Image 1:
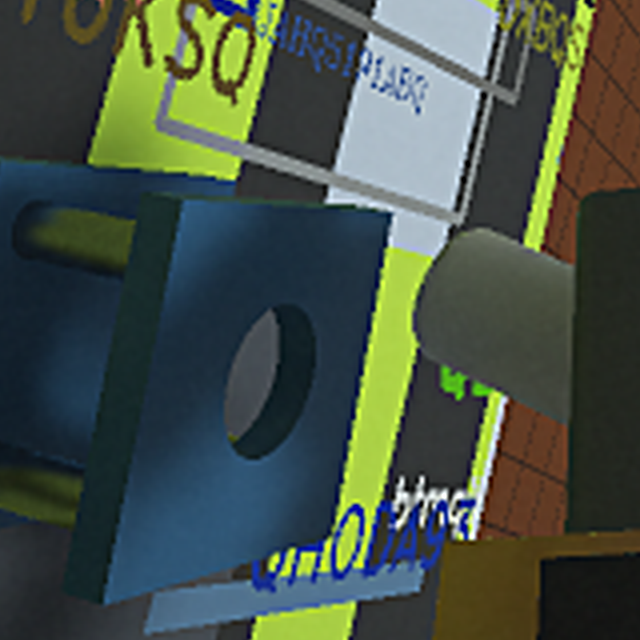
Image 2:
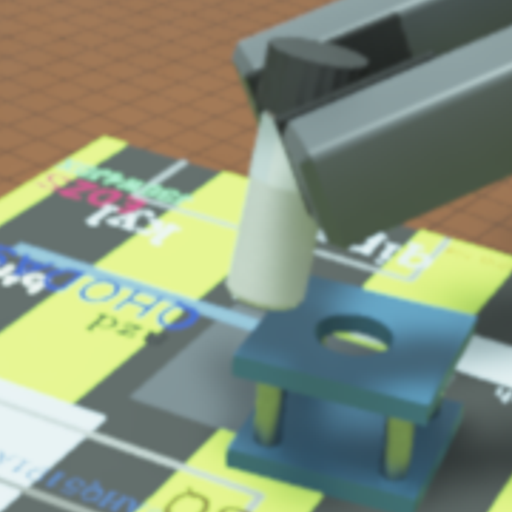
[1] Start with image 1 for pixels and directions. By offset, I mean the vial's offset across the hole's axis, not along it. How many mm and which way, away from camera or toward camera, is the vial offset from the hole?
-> 11.8 mm away from the camera.
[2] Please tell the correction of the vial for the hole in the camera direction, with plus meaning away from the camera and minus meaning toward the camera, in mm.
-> -11.8 mm
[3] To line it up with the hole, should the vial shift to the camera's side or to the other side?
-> the camera's side
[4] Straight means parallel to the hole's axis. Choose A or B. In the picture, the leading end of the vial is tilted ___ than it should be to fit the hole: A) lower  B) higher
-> B
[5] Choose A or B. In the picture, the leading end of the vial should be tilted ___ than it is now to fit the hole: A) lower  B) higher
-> A
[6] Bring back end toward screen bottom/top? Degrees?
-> Toward screen top, 11.1°
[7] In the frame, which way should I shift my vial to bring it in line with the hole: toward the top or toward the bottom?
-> bottom
